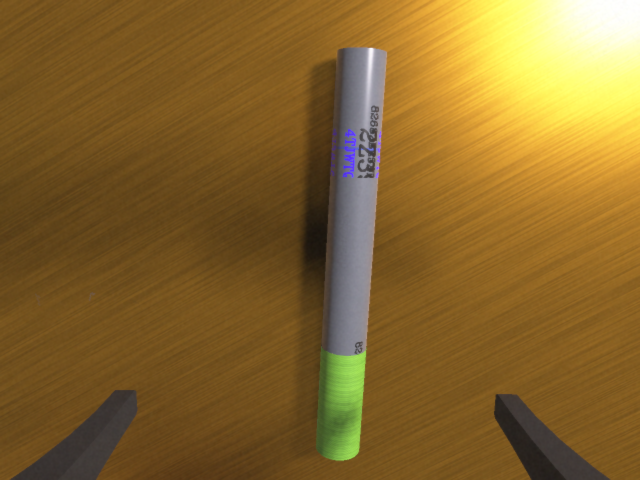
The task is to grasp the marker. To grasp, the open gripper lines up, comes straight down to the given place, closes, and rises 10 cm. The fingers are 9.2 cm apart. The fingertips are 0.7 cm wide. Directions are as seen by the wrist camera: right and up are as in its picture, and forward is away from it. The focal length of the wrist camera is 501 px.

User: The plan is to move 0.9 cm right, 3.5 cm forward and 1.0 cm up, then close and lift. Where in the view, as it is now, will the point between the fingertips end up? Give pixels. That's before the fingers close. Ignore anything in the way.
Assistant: [344, 335]

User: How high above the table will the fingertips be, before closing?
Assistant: 2.2 cm

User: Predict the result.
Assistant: The fingers miss it, and close on air.

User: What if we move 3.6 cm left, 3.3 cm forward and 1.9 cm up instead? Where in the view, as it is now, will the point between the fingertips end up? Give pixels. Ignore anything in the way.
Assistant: [203, 310]

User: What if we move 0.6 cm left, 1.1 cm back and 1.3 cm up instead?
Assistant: [291, 360]

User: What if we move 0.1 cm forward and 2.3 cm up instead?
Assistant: [316, 312]

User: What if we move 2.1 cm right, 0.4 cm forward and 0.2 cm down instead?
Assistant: [397, 405]

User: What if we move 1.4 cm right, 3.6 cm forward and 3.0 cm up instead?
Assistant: [359, 275]

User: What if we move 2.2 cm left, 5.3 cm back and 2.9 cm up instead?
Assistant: [167, 323]
